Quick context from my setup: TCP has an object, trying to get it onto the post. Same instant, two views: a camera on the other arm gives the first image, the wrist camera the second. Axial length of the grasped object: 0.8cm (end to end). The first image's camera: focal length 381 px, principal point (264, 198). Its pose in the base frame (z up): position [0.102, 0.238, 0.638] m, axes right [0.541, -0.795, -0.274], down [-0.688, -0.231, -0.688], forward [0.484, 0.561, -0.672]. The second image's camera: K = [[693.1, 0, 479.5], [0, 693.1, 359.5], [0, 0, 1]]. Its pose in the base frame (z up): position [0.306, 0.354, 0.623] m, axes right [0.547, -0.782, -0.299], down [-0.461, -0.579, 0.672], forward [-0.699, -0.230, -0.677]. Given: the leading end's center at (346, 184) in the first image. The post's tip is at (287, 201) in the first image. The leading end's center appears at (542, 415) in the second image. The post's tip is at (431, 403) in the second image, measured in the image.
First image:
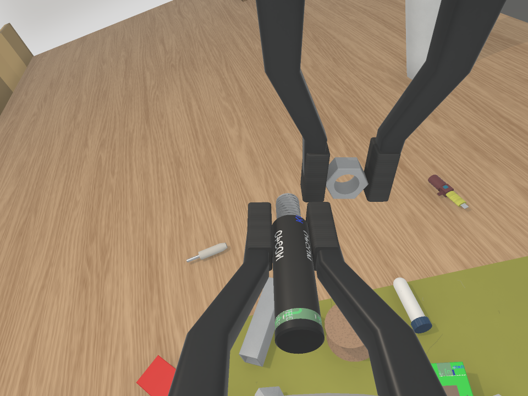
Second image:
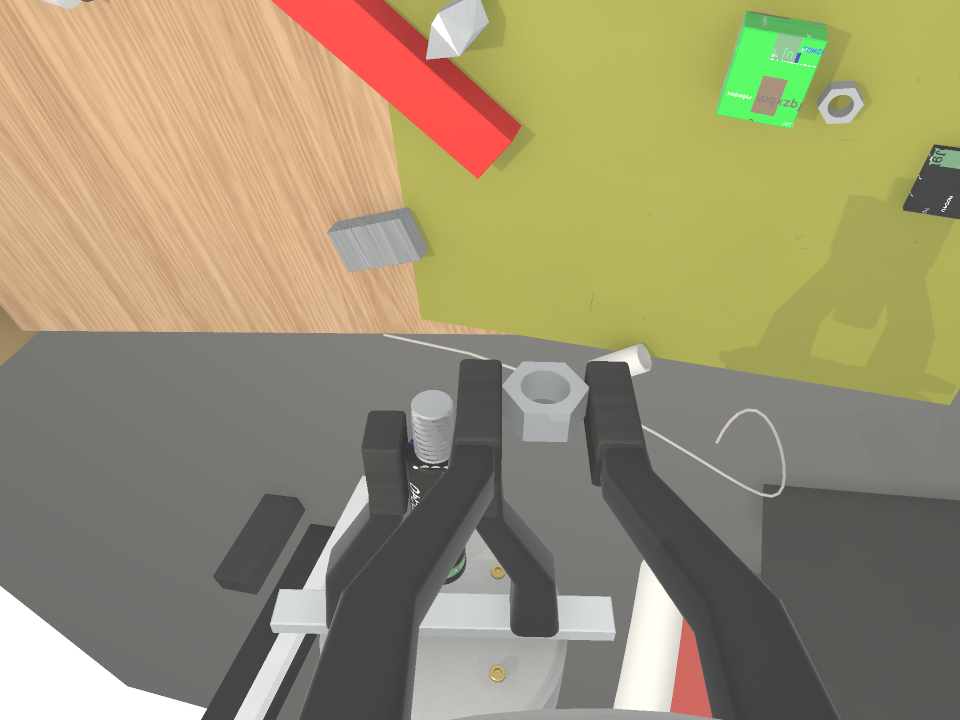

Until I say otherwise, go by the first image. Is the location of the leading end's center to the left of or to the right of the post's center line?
Right

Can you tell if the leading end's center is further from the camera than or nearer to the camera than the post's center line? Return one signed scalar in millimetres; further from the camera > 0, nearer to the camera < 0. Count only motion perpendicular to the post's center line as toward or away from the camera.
-0.6

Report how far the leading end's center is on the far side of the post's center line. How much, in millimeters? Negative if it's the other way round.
-0.6

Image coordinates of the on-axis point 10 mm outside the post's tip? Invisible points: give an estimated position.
(285, 186)

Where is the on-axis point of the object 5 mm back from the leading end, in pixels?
(344, 177)

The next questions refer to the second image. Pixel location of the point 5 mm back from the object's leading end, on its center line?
(544, 398)

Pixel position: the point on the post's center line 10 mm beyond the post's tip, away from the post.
(430, 370)

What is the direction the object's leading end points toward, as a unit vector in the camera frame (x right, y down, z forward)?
[-0.01, 0.76, 0.65]

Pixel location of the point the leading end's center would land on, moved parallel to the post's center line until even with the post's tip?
(541, 425)

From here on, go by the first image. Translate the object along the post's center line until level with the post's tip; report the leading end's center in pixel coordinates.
(348, 189)
